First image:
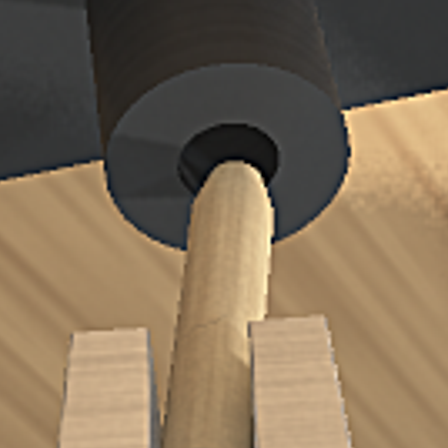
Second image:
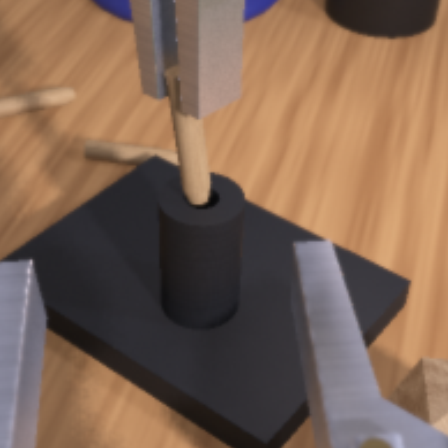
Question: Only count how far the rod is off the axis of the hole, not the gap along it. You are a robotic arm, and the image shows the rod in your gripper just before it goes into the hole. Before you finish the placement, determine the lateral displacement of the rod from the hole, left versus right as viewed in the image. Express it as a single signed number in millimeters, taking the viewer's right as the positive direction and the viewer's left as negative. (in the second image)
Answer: -0.9 mm
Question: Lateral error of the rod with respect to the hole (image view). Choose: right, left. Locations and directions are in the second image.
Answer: Left
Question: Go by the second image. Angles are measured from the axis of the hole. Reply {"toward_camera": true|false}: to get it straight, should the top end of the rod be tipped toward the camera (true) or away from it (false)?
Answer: {"toward_camera": true}
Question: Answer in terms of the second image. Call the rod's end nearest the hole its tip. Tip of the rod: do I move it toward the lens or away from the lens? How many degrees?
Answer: Away from the lens, 8°
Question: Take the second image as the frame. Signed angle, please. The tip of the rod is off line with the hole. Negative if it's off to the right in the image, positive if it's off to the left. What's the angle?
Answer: -8°
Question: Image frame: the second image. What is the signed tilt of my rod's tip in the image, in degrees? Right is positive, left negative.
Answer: 8°
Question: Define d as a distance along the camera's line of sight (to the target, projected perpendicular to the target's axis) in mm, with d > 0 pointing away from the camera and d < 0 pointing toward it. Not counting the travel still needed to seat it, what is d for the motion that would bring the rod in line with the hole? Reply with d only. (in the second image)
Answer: 1.7
